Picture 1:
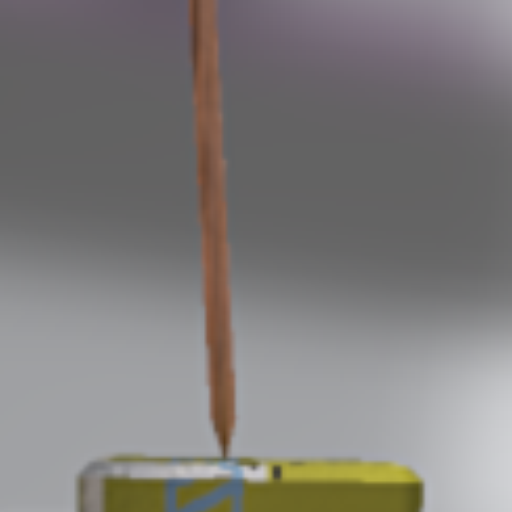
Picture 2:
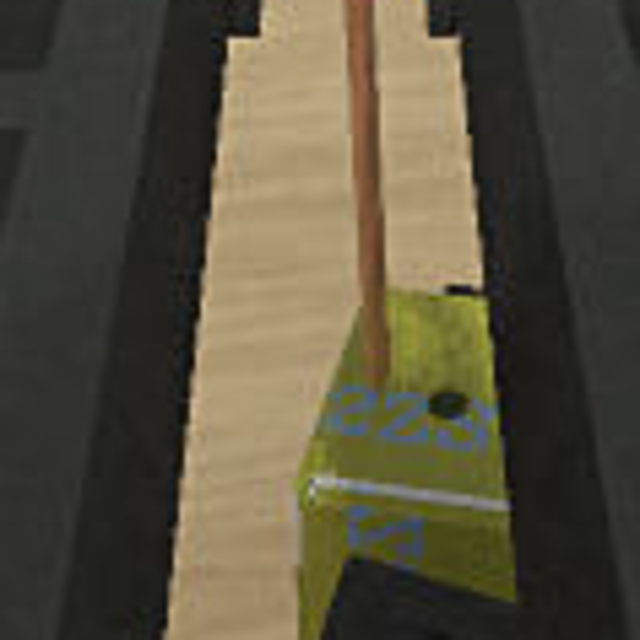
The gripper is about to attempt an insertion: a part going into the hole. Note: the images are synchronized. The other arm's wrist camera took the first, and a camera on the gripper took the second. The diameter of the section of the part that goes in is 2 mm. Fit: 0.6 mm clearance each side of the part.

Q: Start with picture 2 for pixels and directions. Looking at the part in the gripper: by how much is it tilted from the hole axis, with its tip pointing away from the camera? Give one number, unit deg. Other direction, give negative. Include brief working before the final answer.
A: Tip at (378,397)
30 mm back along its center line: (361,54)
If it were straight, that would be at (374,40)
The difference has a component of 12.4 px toward the camera
At about 7.82 px/mm, that's 12.4 / 7.82 = 1.6 mm
Its back end leans asin(1.6 / 30) = 3° that way, so its tip points away from the camera
Answer: 3
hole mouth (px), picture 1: (234,461)
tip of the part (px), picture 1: (225,457)
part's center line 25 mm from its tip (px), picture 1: (207,110)
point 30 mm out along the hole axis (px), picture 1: (238,22)
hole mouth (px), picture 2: (447,401)
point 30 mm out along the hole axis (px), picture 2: (449,45)
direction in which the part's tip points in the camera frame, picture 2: [0.02, 0.88, 0.47]
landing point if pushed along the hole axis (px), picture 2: (378,398)
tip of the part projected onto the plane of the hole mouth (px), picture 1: (225,459)
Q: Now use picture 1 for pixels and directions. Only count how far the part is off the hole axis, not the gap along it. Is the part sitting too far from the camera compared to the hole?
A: Yes
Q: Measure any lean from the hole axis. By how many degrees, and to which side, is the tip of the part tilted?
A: 3° to the right
